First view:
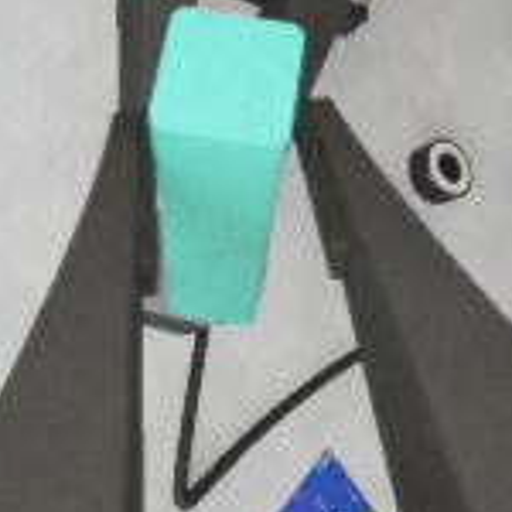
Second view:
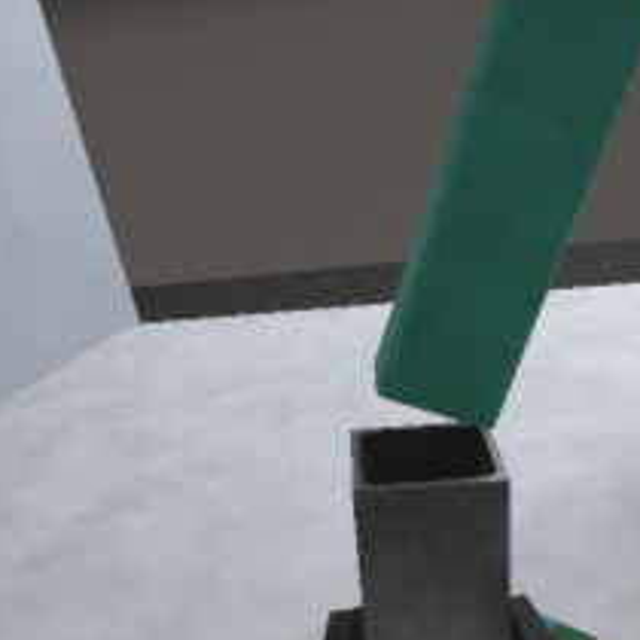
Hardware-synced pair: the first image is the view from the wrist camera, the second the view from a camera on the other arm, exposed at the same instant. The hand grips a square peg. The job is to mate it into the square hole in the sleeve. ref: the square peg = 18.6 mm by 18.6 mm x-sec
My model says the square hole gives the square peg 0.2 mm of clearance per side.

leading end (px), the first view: (218, 276)
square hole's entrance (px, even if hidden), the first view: (226, 236)
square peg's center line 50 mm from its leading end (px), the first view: (222, 194)
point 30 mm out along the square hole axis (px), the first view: (283, 197)
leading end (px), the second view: (431, 394)
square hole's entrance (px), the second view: (424, 452)
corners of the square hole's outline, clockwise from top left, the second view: (359, 432), (479, 423), (499, 476), (361, 486)
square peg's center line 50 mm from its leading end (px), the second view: (553, 56)
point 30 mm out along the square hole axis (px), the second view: (415, 244)
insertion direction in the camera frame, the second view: [0.04, 0.90, 0.43]
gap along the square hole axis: 4.9 mm
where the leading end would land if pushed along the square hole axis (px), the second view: (432, 423)
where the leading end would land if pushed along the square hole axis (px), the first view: (210, 281)
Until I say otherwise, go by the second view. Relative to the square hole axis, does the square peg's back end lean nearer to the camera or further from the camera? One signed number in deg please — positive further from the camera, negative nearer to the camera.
3
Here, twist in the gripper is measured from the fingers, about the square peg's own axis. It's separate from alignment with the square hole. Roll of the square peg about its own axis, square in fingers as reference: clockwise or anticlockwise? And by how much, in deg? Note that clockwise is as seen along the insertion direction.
clockwise, 15 degrees
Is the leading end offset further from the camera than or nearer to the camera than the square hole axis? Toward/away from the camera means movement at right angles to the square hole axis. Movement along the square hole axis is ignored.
further
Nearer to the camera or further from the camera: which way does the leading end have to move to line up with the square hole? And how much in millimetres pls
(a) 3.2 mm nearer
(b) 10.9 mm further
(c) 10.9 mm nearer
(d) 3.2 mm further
c
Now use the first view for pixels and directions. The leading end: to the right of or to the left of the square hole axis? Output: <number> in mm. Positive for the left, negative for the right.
3.9
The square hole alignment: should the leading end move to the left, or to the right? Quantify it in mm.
right, 3.9 mm
